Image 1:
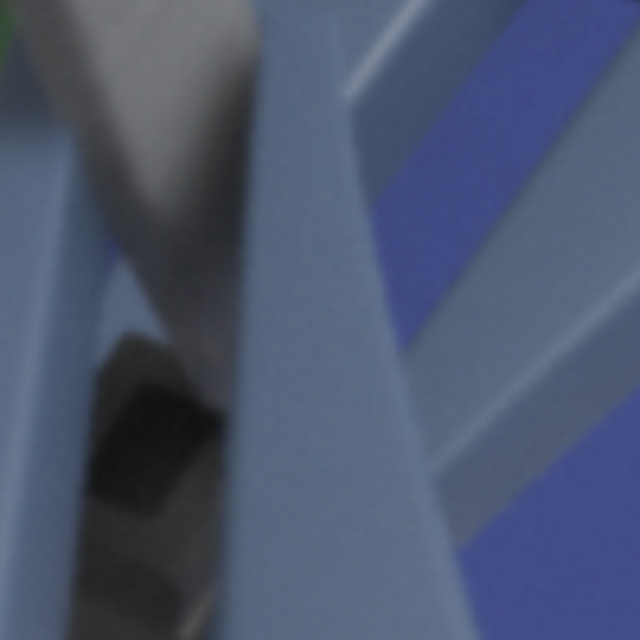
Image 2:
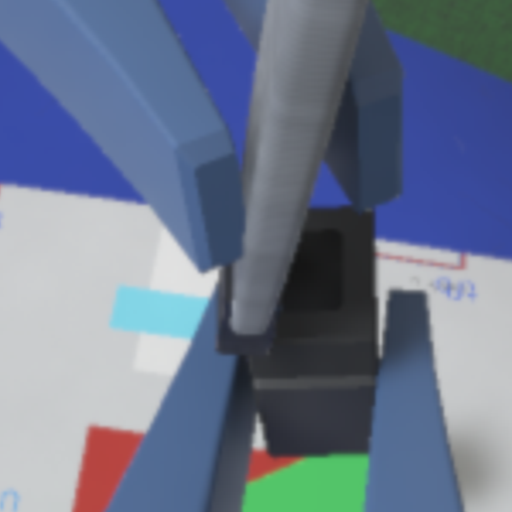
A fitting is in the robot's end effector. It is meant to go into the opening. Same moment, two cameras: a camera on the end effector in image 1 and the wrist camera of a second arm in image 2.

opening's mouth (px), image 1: (148, 448)
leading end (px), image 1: (277, 401)
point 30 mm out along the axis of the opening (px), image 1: (101, 128)
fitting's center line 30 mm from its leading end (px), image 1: (151, 39)
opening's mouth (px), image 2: (311, 269)
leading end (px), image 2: (242, 318)
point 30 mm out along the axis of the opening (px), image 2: (290, 25)
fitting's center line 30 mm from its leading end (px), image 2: (294, 78)
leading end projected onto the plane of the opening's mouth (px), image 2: (244, 326)
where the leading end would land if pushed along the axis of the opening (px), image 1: (278, 413)
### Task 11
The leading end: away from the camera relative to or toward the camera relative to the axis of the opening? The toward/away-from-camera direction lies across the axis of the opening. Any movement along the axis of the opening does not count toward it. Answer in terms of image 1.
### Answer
away
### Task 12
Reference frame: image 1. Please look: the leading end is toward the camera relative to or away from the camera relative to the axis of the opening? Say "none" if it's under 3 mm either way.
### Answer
none
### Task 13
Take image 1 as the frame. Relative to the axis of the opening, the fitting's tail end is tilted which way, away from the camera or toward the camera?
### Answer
away
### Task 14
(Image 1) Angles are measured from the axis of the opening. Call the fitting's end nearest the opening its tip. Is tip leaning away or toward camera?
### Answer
toward
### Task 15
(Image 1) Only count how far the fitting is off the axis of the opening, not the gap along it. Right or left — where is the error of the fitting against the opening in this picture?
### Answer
Right
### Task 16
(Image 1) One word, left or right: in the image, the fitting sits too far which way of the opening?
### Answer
right
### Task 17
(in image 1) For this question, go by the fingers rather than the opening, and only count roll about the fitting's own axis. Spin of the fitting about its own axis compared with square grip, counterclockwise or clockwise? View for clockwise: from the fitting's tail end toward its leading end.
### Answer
clockwise
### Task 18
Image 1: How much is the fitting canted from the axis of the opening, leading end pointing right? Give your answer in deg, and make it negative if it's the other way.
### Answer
10.0
